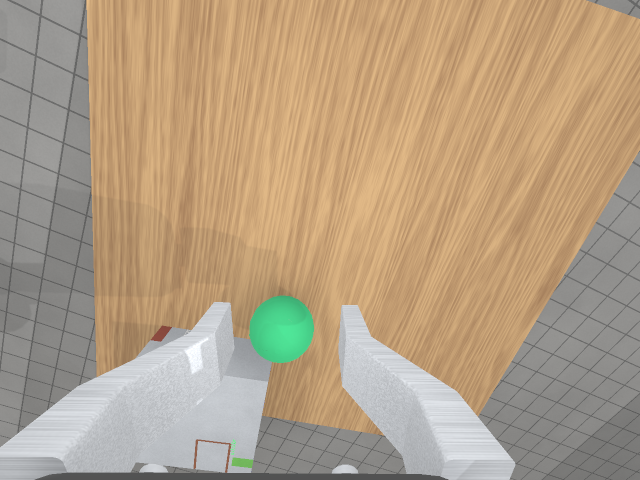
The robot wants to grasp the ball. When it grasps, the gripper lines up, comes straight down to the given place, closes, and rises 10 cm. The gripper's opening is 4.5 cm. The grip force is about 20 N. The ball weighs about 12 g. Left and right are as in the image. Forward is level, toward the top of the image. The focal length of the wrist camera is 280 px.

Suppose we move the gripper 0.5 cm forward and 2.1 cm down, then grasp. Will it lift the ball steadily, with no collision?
No.

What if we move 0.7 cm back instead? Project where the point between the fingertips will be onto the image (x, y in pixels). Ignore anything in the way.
(287, 340)

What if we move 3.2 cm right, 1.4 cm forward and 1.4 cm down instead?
(359, 281)
